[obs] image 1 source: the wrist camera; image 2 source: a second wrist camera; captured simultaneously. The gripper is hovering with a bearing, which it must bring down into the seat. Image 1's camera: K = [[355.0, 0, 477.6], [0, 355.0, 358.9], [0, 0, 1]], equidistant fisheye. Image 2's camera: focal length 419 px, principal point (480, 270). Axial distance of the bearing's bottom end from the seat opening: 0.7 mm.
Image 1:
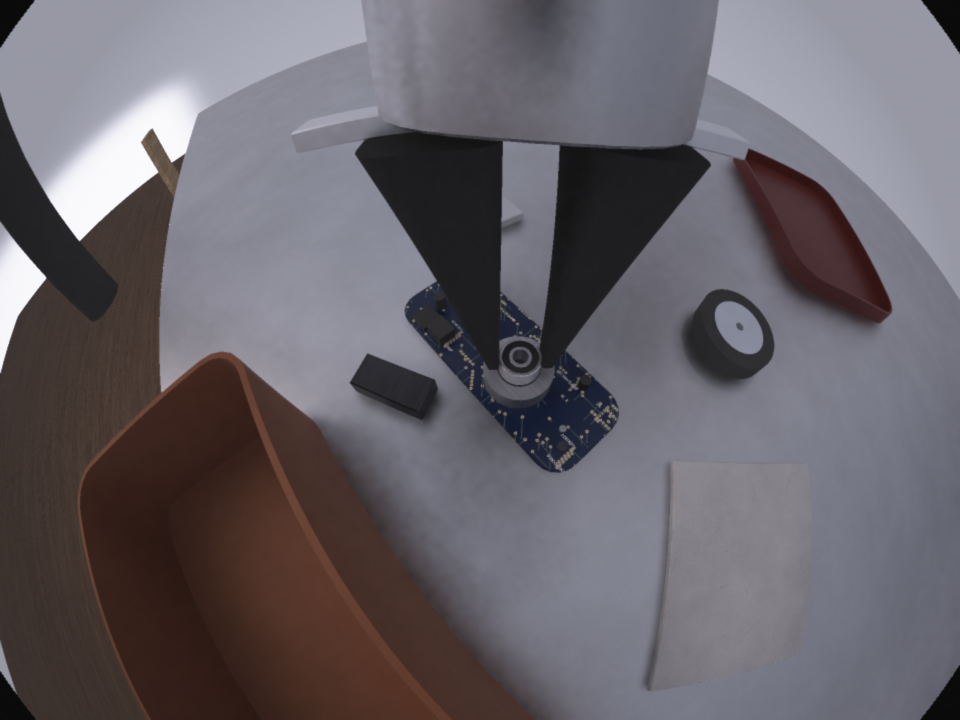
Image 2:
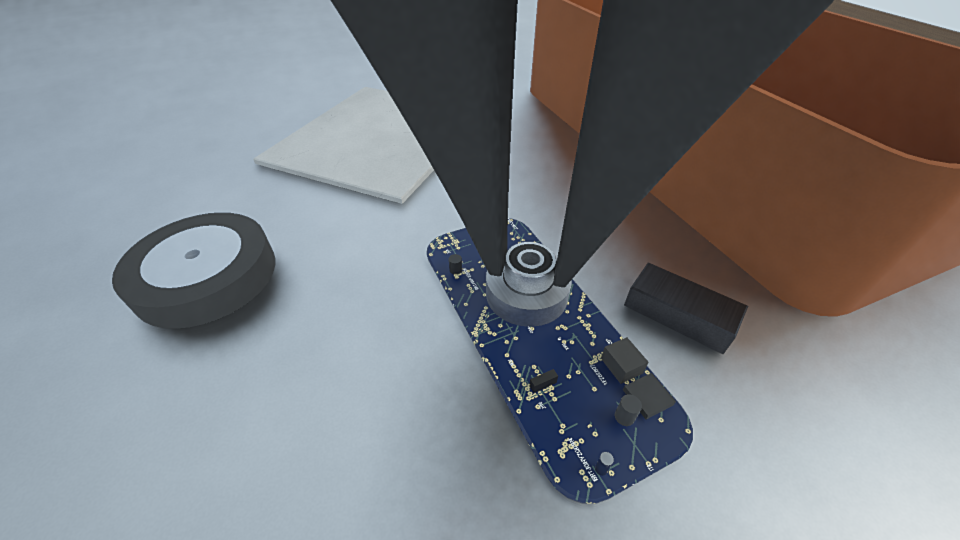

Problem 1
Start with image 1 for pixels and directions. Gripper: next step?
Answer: It's lined up and straight, so slide it straight in.
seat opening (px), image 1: (519, 366)
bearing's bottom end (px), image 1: (519, 366)
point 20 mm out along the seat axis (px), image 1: (522, 342)
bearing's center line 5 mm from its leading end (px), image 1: (520, 360)
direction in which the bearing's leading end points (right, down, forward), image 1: [0.03, 0.48, 0.88]
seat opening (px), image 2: (528, 276)
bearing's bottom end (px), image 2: (528, 275)
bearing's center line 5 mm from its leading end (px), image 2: (529, 265)
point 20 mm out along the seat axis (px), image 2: (533, 233)
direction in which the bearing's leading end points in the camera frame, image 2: [0.00, 0.70, 0.71]
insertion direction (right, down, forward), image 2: [0.00, 0.70, 0.71]
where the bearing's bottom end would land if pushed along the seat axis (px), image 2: (528, 276)
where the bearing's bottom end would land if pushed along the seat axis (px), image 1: (519, 366)
